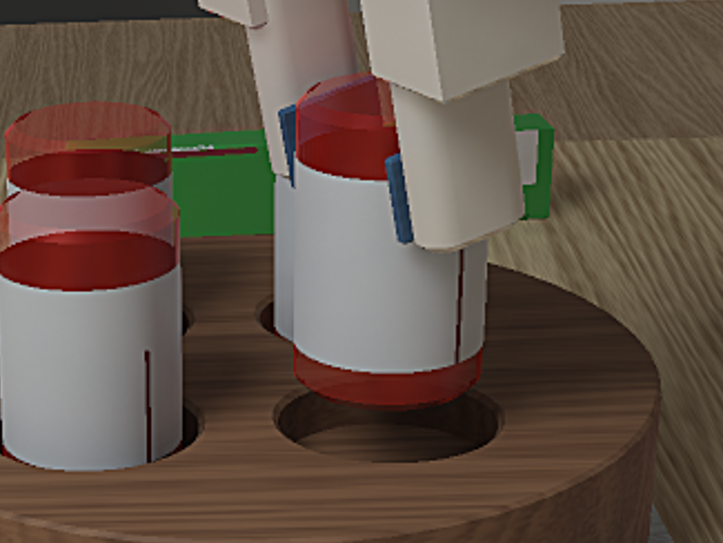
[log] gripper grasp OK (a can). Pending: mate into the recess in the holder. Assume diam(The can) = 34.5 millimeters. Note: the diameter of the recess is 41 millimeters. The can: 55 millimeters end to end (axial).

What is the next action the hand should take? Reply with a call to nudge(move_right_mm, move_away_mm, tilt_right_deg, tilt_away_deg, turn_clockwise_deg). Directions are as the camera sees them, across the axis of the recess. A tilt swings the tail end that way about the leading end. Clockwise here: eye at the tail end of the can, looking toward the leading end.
nudge(0.4, 1.6, 0, 0, 0)
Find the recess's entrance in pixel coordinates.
[387, 415]
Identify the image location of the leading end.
[386, 378]
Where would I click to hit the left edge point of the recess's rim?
[278, 413]
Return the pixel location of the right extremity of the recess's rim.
[498, 418]
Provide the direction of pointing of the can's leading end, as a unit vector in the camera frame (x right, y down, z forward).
[0.06, 0.91, 0.42]
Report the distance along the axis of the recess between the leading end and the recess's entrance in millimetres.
8.3 mm
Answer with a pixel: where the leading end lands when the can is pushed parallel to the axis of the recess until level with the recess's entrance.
[385, 419]
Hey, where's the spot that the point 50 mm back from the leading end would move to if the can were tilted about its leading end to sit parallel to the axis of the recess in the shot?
[394, 117]
